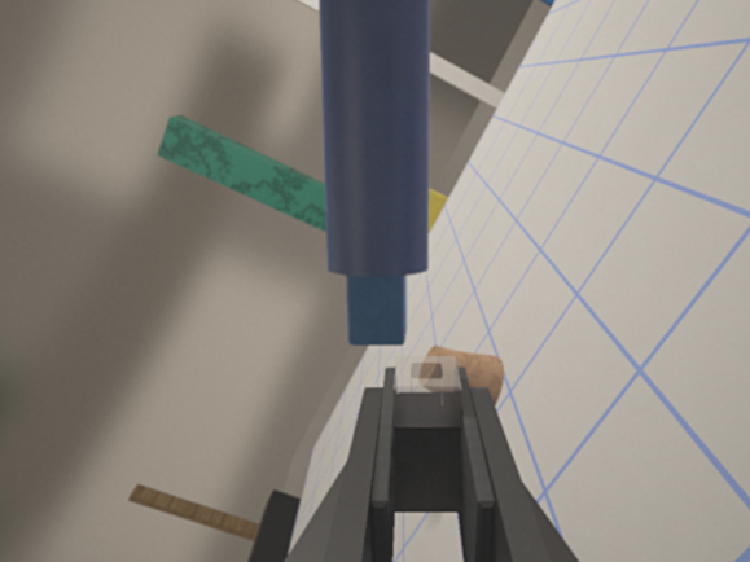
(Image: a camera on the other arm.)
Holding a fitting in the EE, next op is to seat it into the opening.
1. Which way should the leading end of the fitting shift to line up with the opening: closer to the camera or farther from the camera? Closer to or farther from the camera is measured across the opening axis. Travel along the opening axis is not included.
farther

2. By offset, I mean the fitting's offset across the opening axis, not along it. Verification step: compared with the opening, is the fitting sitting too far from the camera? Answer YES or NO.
NO

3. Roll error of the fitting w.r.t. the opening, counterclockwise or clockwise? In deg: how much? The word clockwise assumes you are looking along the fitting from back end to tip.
1.9 degrees clockwise

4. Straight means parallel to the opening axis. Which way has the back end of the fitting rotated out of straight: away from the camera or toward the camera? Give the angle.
Away from the camera, 5.9°

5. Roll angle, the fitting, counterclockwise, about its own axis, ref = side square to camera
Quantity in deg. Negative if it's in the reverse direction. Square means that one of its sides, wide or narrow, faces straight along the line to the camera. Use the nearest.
-6.2

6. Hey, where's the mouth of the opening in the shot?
(426, 370)

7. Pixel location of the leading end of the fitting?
(378, 335)

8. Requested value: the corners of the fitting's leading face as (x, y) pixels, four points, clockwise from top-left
(355, 326), (407, 327), (405, 346), (346, 345)

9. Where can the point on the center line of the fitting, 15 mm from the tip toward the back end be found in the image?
(376, 155)

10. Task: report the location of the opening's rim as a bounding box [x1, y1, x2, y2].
[411, 362, 443, 378]

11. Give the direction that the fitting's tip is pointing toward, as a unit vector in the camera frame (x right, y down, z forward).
[0.00, 0.98, 0.17]

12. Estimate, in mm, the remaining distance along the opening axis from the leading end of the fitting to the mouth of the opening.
21.3 mm

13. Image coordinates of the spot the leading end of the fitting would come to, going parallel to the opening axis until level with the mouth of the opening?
(383, 535)
